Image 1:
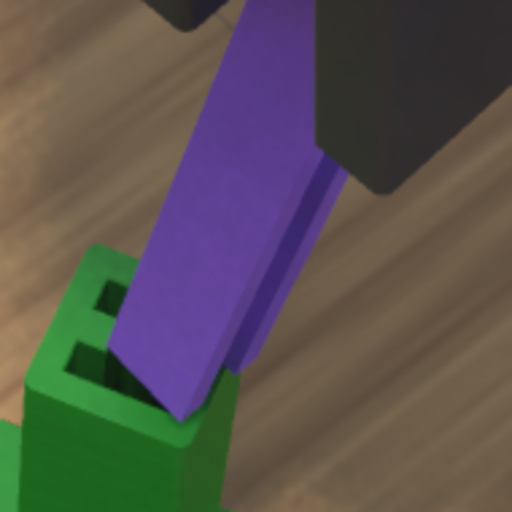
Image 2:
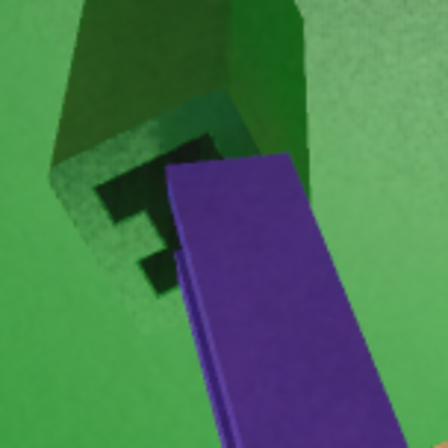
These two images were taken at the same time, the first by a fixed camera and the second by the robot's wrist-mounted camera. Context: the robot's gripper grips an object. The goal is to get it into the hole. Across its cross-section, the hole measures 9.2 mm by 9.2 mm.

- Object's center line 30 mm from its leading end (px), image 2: [296, 412]
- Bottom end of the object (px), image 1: [180, 353]
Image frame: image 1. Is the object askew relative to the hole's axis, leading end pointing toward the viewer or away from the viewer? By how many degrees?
Away, 4°
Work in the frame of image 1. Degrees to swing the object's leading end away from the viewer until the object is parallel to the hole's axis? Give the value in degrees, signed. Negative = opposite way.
-4
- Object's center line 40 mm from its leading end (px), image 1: [278, 138]
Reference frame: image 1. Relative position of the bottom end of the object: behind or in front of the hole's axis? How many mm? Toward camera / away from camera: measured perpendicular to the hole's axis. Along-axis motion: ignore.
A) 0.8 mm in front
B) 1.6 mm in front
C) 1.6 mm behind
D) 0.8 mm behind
B
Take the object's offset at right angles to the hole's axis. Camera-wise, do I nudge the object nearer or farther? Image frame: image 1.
farther
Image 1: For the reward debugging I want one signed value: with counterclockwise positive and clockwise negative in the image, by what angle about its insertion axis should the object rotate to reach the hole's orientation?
23°
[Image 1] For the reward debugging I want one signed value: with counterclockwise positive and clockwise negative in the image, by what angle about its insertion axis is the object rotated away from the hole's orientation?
-23°
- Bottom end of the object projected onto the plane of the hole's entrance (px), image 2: [232, 202]
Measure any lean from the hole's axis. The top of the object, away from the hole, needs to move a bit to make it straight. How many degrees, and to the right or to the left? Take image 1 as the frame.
7° to the left
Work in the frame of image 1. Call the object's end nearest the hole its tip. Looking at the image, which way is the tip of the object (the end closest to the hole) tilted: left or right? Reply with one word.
left
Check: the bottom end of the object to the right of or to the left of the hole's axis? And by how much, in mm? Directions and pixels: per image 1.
Right, 3.5 mm
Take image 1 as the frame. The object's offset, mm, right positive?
3.5 mm
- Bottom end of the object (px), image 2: [232, 216]
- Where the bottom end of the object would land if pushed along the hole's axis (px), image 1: [178, 367]
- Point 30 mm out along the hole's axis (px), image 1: [159, 154]
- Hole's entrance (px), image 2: [182, 217]
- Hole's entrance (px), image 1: [138, 344]
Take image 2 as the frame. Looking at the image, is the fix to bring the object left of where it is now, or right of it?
The fix is to bring it left.
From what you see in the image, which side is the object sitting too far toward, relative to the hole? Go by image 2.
The right
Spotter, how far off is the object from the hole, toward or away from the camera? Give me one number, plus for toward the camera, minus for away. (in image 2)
+1.5 mm
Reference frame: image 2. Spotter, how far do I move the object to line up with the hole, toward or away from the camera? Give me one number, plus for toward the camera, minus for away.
-1.5 mm
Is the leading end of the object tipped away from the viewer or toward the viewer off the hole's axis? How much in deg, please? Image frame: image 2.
Away, 2°
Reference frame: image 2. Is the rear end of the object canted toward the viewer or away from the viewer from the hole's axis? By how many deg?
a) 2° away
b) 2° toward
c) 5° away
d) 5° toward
b
